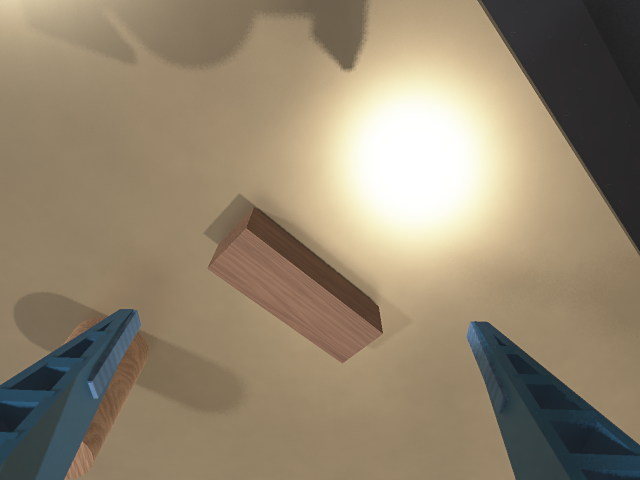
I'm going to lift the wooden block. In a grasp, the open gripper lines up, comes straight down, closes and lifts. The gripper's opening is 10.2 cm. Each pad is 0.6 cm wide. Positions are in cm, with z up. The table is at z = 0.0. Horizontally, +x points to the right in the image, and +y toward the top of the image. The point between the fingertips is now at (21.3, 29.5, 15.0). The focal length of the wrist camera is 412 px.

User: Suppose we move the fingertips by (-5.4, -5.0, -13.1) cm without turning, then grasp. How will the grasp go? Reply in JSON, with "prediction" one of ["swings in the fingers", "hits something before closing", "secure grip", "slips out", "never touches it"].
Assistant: {"prediction": "slips out"}
